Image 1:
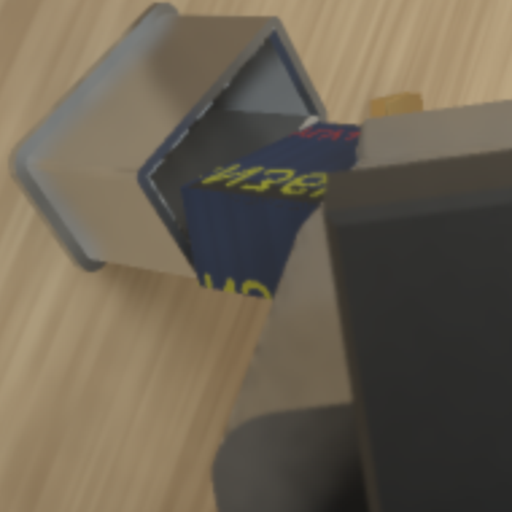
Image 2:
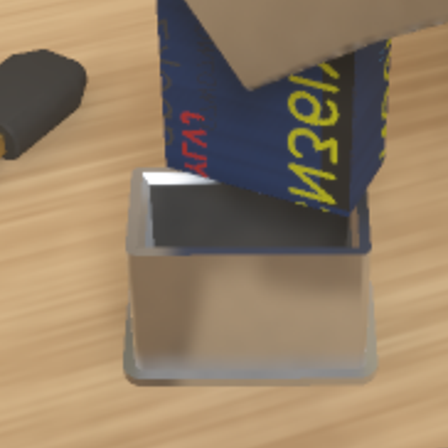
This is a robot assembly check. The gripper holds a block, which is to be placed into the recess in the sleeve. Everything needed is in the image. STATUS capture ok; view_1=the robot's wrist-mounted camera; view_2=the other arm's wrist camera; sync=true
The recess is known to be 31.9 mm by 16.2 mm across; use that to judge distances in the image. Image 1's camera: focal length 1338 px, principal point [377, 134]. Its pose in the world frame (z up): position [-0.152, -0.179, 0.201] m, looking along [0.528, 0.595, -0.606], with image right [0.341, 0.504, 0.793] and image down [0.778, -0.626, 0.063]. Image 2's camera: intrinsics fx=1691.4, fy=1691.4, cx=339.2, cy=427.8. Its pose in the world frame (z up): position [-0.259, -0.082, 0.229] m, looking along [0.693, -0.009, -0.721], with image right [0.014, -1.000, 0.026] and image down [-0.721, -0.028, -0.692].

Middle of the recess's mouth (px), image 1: [239, 144]
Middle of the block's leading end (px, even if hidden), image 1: [258, 199]
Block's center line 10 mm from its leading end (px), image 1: [308, 206]
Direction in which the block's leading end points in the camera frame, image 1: [-0.79, -0.06, 0.60]
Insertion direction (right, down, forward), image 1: [-0.79, -0.06, 0.61]
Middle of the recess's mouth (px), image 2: [248, 209]
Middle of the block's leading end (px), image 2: [275, 166]
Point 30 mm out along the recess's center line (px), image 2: [246, 46]
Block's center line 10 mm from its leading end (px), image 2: [275, 114]
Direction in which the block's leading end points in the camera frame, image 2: [-0.03, 0.69, 0.72]
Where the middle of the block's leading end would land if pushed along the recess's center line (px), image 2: [275, 181]
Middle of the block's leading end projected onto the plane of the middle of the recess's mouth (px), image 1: [244, 198]
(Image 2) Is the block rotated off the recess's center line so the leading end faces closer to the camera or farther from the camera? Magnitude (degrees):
0°
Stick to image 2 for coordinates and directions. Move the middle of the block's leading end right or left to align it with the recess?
Left
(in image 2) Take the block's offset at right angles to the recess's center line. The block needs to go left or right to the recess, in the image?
Left
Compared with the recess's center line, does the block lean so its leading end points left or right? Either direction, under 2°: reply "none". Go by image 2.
none
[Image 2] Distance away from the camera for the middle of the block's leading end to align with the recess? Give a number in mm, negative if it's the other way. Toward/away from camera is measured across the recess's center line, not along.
-7.2
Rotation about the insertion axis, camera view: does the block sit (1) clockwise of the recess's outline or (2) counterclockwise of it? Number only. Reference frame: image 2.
1
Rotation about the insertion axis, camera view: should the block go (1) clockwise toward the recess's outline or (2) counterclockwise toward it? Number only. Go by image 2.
2
